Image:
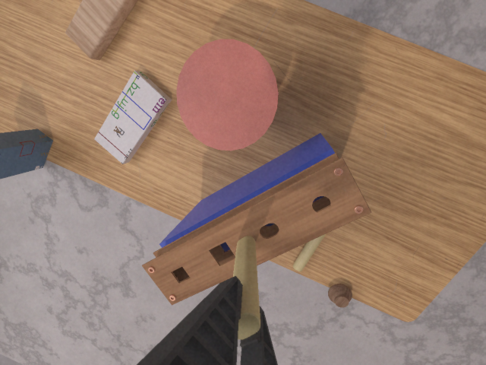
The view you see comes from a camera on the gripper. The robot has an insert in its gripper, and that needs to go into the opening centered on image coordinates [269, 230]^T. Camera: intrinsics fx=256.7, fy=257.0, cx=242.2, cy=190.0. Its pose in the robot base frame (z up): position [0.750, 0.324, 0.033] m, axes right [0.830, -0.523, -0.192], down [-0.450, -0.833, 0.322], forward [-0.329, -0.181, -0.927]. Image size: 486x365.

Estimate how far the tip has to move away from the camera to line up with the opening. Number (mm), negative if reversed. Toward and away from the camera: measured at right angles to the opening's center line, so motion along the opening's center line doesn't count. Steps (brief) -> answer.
Tip at (246, 243), opening at (269, 230)
Gap along the axis ≈ 2.3 mm
Pushed straight in, it lands at (246, 241)
Its miss has a component of 14.7 px farther from the camera
Scale that way ≈ 1.47 px/mm
Offset = 14.7 / 1.47 = 10.0 mm
So: -10.0
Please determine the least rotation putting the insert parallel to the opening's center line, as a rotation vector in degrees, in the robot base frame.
[2, -8, 0]
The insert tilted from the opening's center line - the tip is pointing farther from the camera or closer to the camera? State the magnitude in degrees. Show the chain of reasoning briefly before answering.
If it were straight, the insert would be seen about 29° from end-on
It's seen about 22° from end-on
Its rear end leans 29 - 22 = 7° closer to the camera, so its tip points farther from the camera
So: farther, 7°
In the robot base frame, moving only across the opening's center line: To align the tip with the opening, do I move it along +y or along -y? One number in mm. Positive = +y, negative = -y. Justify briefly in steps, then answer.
Move right ≈ 12.6 mm, along [0.77, -0.63, -0.06]
Move farther from the camera ≈ -10.0 mm, along [-0.63, -0.78, 0.05]
y: 12.6 × -0.63 + -10.0 × -0.78 = -0.1 mm
So: -0.1
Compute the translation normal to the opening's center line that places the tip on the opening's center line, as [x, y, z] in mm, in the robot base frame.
[16.0, -0.2, -1.2]
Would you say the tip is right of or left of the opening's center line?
left
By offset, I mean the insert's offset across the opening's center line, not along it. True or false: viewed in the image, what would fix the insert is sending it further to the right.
True
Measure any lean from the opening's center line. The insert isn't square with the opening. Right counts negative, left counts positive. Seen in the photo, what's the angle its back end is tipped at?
-5°
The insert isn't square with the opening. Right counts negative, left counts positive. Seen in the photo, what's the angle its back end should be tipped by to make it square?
5°
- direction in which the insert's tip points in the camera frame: [0.02, -0.19, 0.98]
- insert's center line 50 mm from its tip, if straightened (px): (232, 300)
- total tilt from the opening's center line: 9°
